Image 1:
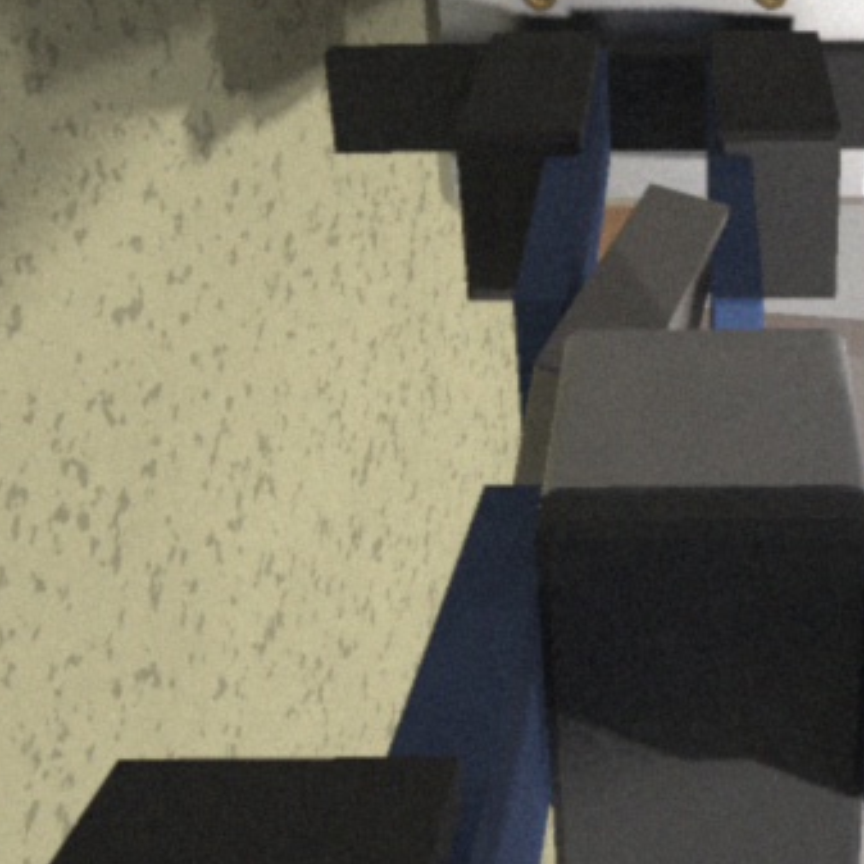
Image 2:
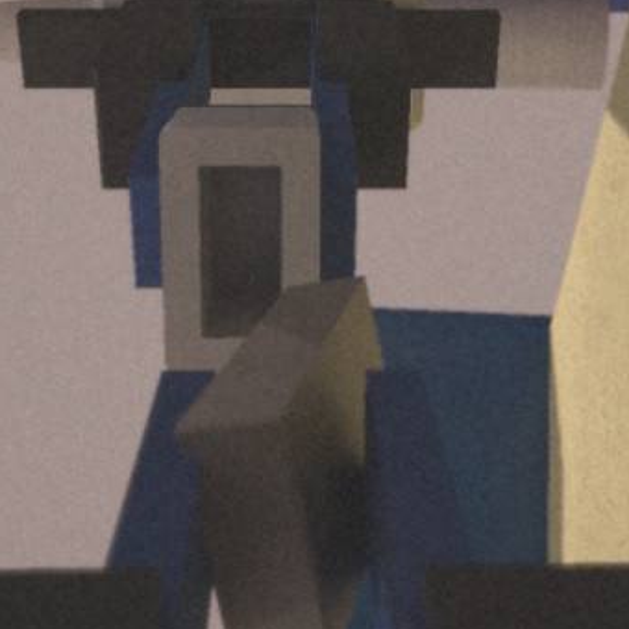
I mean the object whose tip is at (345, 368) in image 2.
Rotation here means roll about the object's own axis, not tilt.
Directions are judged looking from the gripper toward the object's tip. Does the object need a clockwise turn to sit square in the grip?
yes
